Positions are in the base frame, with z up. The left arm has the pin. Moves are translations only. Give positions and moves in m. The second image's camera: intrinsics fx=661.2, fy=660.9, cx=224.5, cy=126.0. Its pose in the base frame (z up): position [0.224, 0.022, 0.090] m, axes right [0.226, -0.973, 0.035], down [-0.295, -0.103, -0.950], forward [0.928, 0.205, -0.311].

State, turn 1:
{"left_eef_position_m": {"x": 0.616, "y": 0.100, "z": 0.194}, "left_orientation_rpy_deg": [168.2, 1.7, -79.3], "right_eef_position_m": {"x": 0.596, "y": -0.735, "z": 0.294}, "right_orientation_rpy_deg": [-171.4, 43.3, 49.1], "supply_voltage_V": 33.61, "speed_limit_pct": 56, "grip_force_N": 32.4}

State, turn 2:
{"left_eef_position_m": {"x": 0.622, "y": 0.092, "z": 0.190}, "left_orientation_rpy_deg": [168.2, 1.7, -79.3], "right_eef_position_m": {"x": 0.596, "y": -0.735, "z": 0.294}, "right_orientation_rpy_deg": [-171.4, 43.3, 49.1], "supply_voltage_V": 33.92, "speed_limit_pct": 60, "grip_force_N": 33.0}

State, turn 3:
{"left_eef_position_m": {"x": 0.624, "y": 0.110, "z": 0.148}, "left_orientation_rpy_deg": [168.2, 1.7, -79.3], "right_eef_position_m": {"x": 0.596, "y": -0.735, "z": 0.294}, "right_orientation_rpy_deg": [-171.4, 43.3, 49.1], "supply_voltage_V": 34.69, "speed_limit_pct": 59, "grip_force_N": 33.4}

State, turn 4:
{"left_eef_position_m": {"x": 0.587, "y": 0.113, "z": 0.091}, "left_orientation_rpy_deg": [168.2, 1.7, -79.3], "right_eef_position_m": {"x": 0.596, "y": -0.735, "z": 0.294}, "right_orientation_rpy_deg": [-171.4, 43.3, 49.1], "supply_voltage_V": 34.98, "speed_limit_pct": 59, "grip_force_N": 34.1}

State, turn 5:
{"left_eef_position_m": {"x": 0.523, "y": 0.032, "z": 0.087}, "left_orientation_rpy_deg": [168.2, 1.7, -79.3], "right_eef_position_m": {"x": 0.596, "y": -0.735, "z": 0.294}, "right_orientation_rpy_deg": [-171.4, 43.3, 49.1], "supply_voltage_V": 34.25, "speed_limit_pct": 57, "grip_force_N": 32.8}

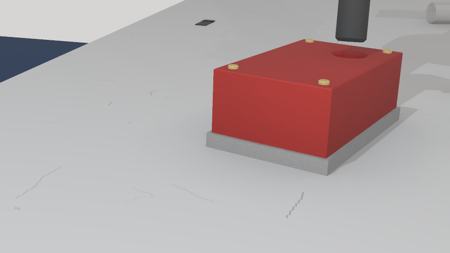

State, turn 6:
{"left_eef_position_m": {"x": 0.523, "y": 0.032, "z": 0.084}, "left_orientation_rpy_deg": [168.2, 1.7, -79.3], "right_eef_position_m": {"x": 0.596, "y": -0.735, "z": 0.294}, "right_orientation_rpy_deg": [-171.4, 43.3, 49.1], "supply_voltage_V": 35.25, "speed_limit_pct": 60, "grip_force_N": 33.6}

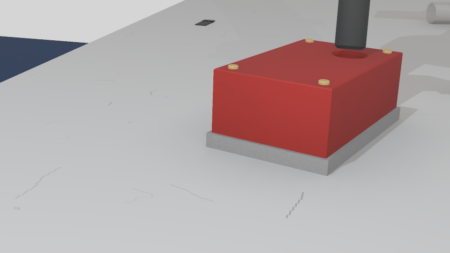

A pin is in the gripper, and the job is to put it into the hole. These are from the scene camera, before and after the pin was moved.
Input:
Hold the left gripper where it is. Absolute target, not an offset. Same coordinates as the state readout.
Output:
{"x": 0.523, "y": 0.032, "z": 0.084}

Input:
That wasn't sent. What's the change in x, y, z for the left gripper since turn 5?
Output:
{"x": 0.000, "y": 0.000, "z": -0.003}
